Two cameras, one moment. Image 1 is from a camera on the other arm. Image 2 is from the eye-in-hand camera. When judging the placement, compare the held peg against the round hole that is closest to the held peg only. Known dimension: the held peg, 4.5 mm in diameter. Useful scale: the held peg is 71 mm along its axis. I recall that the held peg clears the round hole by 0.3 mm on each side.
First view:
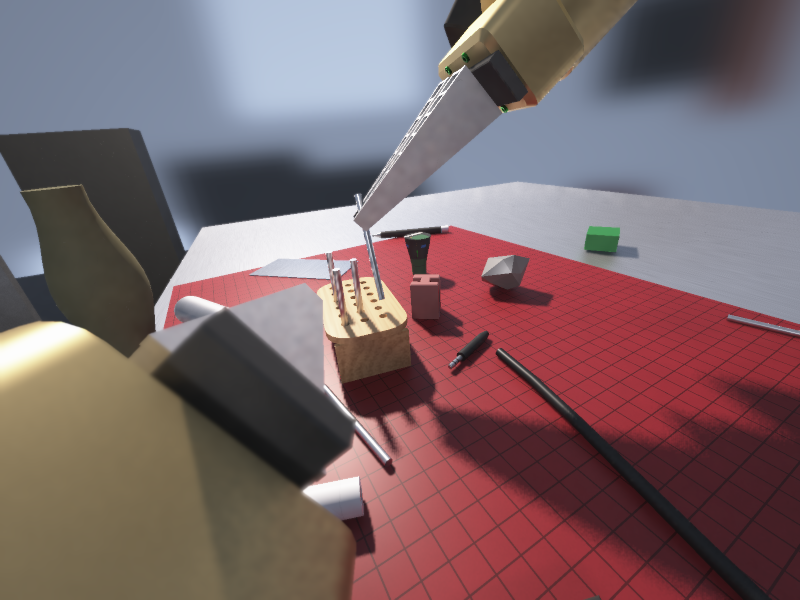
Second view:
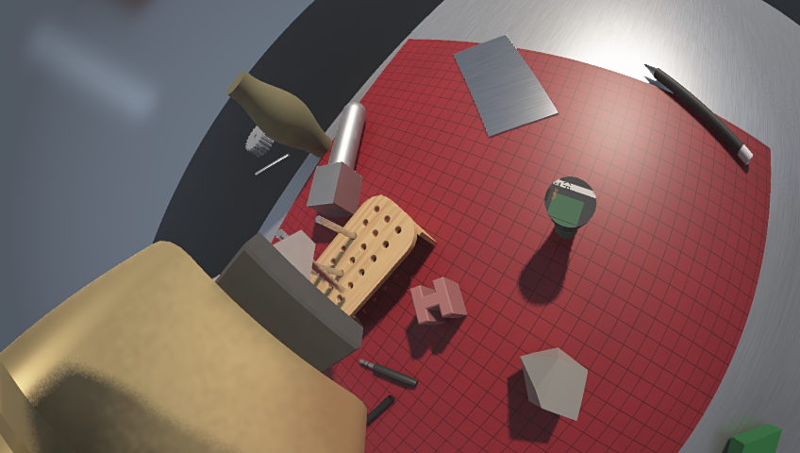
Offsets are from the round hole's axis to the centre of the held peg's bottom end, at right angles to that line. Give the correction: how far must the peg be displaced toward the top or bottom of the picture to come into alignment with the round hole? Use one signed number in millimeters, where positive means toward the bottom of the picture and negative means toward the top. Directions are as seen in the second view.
-4 mm
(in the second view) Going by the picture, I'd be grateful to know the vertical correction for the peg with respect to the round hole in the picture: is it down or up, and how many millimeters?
Up, 4 mm
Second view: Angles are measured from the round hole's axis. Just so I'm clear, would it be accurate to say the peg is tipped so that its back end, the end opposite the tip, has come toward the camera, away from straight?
Yes
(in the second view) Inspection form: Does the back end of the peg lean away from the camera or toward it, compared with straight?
The back end leans 8° toward the camera.
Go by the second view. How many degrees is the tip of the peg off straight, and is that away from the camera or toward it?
8°, away from the camera
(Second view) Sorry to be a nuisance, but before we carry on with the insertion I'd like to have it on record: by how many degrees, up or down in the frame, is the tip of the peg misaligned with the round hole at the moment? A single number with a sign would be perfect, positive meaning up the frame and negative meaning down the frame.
-16°
